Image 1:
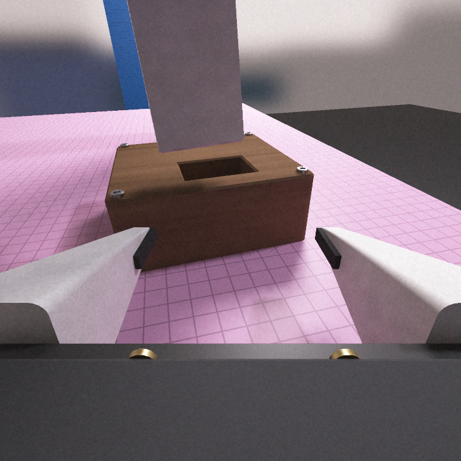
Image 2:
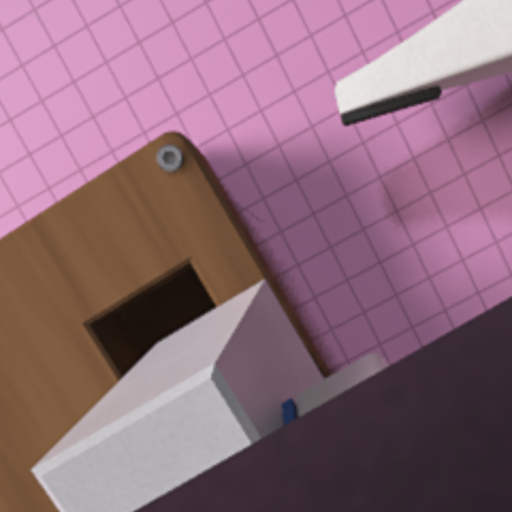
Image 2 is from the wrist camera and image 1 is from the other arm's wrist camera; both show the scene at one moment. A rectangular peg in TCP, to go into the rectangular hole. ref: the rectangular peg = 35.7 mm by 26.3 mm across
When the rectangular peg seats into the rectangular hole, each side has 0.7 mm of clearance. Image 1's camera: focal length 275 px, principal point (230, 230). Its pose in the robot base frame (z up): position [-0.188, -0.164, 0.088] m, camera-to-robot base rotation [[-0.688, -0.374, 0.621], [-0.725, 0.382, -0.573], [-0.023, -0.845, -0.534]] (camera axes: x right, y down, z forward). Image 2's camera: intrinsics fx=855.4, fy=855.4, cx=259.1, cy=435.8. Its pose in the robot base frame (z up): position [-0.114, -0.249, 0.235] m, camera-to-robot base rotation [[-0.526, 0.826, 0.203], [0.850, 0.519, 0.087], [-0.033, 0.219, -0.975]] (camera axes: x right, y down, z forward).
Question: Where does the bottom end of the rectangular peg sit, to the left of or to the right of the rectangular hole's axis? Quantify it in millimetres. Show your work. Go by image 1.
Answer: Tip at (197, 142), rectangular hole at (215, 166)
Gap along the axis ≈ 17.4 mm
Pushed straight in, it lands at (201, 178)
Its miss has a component of 15.3 px to the left
Scale that way ≈ 1.96 px/mm
Offset = 15.3 / 1.96 = 7.8 mm
Final answer: 7.8 mm left
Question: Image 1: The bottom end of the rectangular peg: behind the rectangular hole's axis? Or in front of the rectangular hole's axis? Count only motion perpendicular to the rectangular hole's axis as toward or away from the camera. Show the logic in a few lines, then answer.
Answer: Tip at (197, 142), rectangular hole at (215, 166)
Gap along the axis ≈ 17.4 mm
Pushed straight in, it lands at (201, 178)
Its miss has a component of 11.1 px toward the viewer
Scale that way ≈ 0.69 px/mm
Offset = 11.1 / 0.69 = 16.1 mm
Final answer: in front
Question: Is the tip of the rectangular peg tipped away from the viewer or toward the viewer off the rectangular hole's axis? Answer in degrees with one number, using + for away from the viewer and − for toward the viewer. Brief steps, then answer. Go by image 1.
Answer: If it were straight, the rectangular peg would be seen about 76° from end-on
It's seen about 80° from end-on
Its back end leans 80 - 76 = 4° away from the viewer, so its tip points toward the viewer
Final answer: -4
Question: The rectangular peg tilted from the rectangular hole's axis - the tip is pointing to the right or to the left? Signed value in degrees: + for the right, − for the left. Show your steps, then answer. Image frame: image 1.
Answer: Tip at (197, 142)
30 mm back along its center line: (187, 65)
If it were straight, that would be at (191, 65)
The difference has a component of 4.6 px to the left
At about 2.53 px/mm, that's 4.6 / 2.53 = 1.8 mm
Its back end leans asin(1.8 / 30) = 3° that way, so its tip points to the right
Final answer: +3
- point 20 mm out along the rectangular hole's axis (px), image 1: (213, 127)
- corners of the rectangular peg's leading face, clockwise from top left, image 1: (159, 143), (226, 133), (241, 141), (162, 153)
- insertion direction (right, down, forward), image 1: [0.02, 0.85, 0.53]
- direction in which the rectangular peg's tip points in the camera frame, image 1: [0.09, 0.87, 0.48]
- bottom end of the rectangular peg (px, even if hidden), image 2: (255, 383)
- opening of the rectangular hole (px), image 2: (181, 363)
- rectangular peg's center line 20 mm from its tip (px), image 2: (246, 408)
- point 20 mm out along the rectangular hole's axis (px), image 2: (169, 376)
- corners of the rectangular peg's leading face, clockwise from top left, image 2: (165, 344), (263, 285), (344, 422), (247, 475)
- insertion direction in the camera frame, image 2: [0.03, -0.22, 0.98]
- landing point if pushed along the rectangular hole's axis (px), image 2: (258, 371)
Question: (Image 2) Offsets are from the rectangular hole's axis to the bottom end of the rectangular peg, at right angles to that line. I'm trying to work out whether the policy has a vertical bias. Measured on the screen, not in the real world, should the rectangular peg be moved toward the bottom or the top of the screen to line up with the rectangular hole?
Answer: Top
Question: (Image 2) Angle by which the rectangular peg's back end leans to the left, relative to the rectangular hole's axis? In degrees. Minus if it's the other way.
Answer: +3
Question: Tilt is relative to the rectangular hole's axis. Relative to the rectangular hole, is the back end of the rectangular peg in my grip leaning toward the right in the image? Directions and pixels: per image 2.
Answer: No
